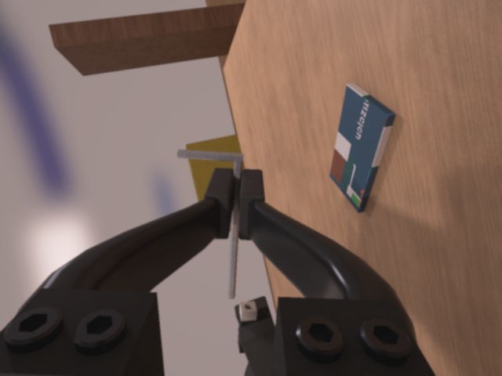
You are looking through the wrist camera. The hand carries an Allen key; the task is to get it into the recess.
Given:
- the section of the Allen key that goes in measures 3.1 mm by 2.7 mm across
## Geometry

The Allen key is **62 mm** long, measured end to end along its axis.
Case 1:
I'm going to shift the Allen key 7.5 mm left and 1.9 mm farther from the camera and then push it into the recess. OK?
Not yet. That move goes the wrong way. Twist the Allen key 9.9° counterclockwise, as seen from its rear end. Shift the Allen key 7.5 mm right and 1.9 mm farther from the camera. Then push it straight in.
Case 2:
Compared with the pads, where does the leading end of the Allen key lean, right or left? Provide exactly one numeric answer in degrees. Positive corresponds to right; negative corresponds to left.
-1.5
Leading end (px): (231, 297)
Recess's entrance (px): (248, 306)
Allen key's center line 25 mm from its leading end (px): (234, 245)
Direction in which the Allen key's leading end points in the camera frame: [-0.07, 0.94, 0.35]
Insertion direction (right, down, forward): [-0.05, 0.94, 0.34]
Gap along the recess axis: 6.1 mm
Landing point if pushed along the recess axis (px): (230, 308)
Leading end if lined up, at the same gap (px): (249, 295)
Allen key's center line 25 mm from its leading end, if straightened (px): (233, 245)
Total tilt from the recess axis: 0.7°
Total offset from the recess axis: 7.7 mm
